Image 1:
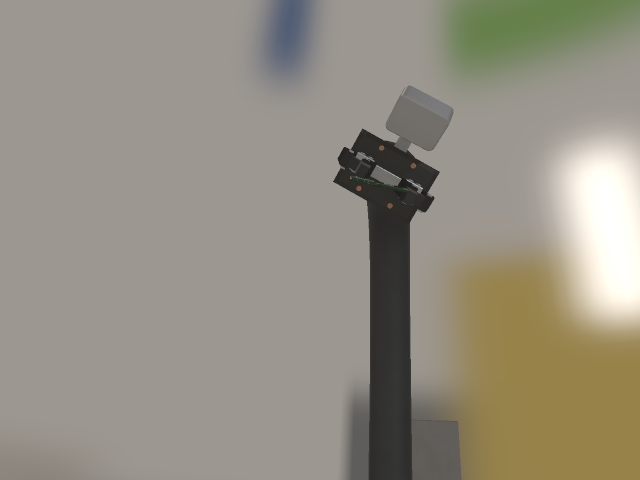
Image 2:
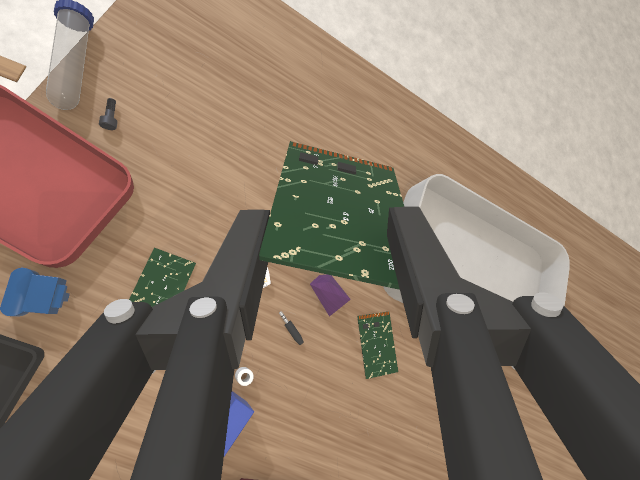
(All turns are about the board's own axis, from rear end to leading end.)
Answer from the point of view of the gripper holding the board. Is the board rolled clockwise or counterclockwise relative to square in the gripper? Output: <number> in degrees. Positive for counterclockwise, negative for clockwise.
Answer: -16
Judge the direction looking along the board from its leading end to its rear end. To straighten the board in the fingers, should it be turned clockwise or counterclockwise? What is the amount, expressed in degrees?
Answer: 16° clockwise
